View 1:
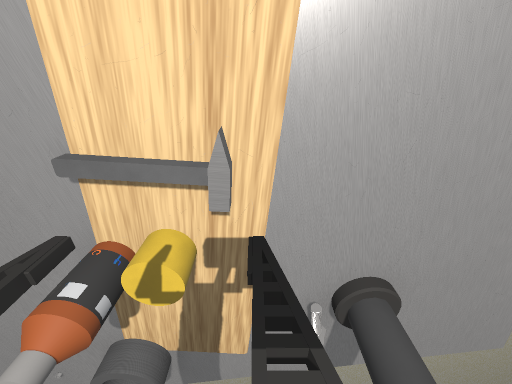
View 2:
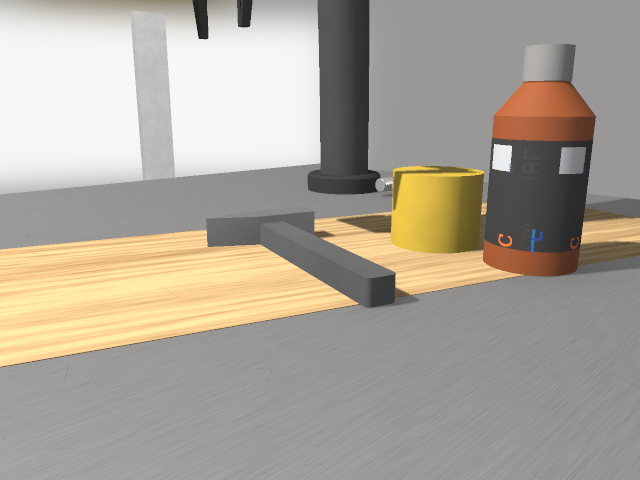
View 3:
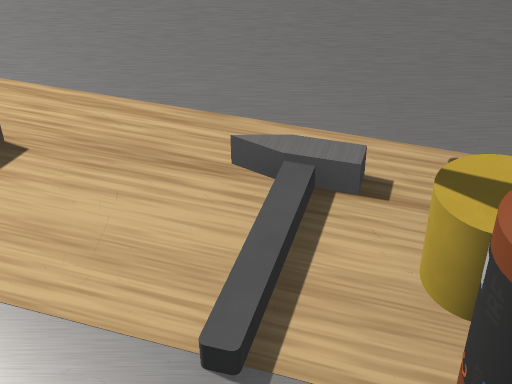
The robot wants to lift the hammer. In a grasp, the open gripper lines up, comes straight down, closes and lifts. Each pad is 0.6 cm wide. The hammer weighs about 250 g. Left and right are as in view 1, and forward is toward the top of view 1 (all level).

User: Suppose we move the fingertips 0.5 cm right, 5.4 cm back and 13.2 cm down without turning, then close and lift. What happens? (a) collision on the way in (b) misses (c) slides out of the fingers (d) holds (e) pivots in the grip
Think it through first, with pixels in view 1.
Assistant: Open fingertips: (191, 198) and (257, 198)
Their height above the table: 1.5 cm
Way in: clear.
The fingers overlap it by 0.6 cm from their tips.
Width at the pads: 2.1 cm
Once gripped, the pads press on it head-on.
Weight: about 250 g
Center of mass: (211, 177), 2.3 cm horizontally from the middle of where it's gripped
The pads can hold that.
Answer: d
